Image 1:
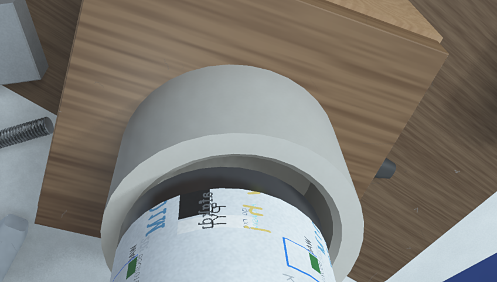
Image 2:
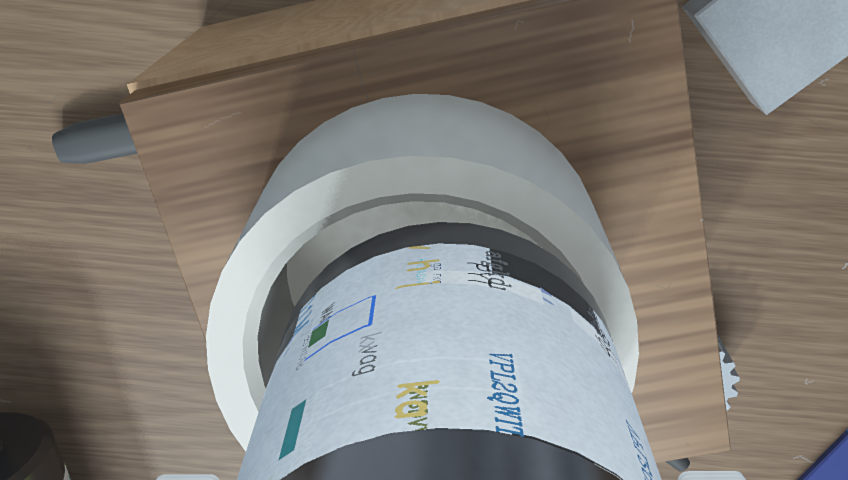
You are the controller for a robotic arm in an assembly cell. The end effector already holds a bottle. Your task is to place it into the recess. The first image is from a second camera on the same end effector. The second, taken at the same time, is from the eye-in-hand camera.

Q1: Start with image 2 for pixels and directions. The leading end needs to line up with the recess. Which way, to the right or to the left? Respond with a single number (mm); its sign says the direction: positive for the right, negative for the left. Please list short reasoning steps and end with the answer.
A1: Leading end at (446, 369), recess at (421, 361)
Gap along the axis ≈ 2.2 mm
Pushed straight in, it lands at (446, 362)
Its miss has a component of 24.5 px to the right
Scale that way ≈ 6.35 px/mm
Offset = 24.5 / 6.35 = 3.9 mm
Final answer: -3.9

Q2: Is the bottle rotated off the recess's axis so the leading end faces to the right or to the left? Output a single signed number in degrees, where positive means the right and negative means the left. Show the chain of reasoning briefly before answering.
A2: Leading end at (446, 369)
20 mm back along its center line: (447, 446)
If it were straight, that would be at (447, 446)
The difference has a component of 0.0 px to the left
At about 7.39 px/mm, that's 0.0 / 7.39 = 0.0 mm
Its back end leans asin(0.0 / 20) = 0° that way
Final answer: 0
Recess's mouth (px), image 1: (234, 243)
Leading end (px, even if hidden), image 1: (221, 244)
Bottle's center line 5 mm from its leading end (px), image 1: (222, 258)
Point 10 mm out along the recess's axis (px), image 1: (235, 272)
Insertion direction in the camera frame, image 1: [-0.06, -0.55, 0.84]
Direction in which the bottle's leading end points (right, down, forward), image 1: [-0.06, -0.55, 0.84]
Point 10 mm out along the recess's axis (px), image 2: (420, 396)
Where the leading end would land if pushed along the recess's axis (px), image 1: (221, 238)

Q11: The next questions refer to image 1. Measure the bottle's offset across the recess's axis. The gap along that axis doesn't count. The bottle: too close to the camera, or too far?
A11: Too close
